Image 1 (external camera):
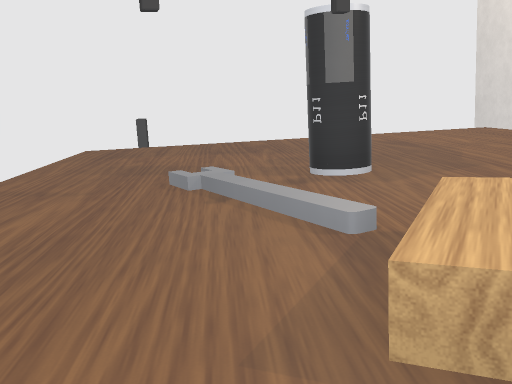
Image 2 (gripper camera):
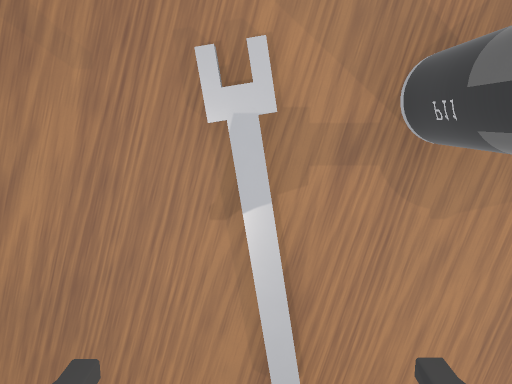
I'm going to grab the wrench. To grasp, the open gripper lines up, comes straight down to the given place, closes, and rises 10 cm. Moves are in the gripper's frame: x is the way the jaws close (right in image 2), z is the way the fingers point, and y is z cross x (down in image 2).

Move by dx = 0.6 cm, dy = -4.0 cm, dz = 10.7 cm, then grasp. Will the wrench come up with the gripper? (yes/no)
yes

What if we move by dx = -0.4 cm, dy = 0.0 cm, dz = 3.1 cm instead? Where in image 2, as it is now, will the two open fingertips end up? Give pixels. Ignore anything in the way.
(120, 323) and (376, 321)

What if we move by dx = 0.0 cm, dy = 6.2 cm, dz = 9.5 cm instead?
(168, 364) and (346, 363)

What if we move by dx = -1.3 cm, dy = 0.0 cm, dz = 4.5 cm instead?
(109, 308) and (346, 307)

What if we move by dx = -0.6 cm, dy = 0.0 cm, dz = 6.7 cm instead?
(140, 287) and (352, 286)

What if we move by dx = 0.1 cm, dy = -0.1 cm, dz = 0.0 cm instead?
(104, 365) and (418, 363)

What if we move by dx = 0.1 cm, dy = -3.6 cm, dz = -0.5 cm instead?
(88, 274) and (430, 272)
